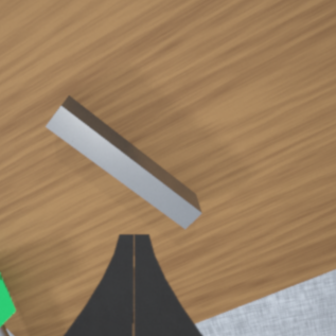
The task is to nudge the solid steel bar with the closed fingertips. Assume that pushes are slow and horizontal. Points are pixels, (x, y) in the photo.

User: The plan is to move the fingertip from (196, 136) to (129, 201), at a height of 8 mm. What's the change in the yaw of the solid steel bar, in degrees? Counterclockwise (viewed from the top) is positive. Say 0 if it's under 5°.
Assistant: -40
